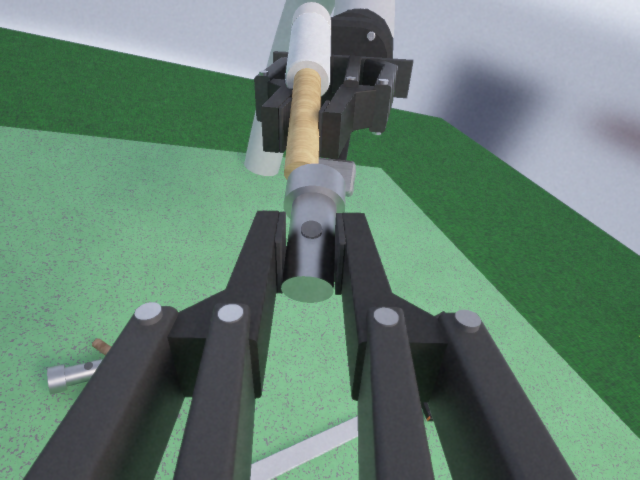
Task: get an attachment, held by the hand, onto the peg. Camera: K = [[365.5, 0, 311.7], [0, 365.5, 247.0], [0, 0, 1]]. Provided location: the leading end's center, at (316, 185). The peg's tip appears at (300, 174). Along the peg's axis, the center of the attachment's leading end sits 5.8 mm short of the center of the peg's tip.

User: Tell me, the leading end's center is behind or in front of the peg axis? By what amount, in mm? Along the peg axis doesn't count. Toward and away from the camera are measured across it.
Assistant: In front, 0.7 mm
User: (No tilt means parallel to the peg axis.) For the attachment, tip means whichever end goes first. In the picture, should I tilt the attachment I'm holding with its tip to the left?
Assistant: Yes
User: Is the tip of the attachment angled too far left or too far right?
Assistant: Too far right
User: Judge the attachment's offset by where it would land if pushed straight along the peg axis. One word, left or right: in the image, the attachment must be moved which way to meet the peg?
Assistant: left
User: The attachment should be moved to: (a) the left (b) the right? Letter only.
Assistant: a
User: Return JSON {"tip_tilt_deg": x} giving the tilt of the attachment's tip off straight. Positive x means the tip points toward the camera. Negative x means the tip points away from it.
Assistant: {"tip_tilt_deg": -3}
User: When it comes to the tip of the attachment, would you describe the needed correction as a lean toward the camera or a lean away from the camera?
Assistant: Toward
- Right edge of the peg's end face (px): (317, 175)
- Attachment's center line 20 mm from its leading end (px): (312, 230)
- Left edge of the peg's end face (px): (283, 173)
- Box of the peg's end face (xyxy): [283, 161, 317, 185]
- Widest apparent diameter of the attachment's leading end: 59 px
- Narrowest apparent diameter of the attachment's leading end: 43 px
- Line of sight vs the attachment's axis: 44 degrees
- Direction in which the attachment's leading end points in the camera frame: [0.06, -0.80, 0.60]
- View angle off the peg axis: 45 degrees
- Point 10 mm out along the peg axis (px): (299, 195)
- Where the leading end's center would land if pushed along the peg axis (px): (316, 173)
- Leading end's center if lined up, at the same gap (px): (300, 186)
